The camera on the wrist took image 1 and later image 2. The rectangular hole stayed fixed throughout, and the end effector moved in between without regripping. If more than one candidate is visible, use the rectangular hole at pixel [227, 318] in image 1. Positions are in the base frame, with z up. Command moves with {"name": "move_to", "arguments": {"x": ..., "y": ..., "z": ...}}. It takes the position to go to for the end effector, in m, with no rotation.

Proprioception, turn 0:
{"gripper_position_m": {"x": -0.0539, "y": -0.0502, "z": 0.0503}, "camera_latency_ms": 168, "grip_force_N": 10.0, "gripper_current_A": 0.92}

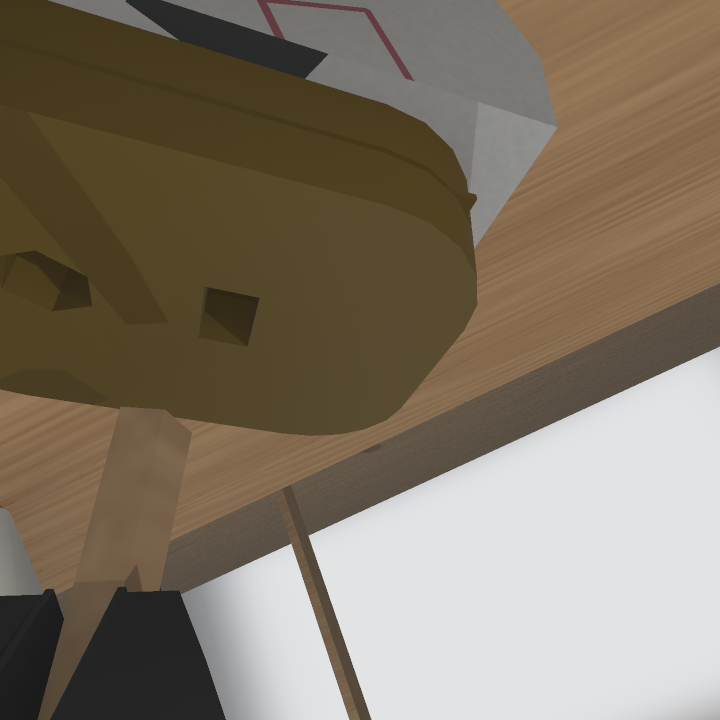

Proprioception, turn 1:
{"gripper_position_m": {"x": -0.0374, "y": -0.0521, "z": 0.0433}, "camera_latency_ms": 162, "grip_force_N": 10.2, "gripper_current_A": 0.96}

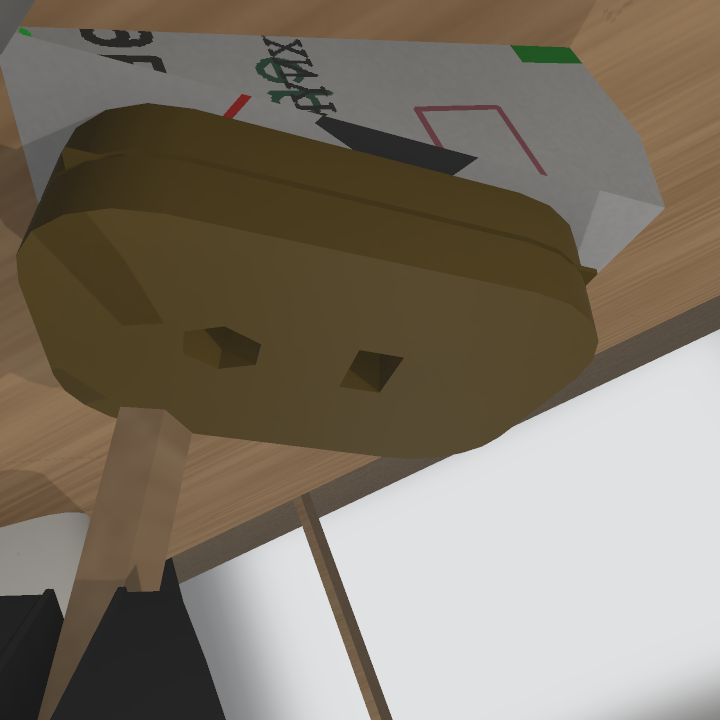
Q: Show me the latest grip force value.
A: 10.2 N
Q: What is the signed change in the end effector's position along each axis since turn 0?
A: {"x": 0.0165, "y": -0.0019, "z": -0.0070}
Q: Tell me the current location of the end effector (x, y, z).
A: {"x": -0.0374, "y": -0.0521, "z": 0.0433}
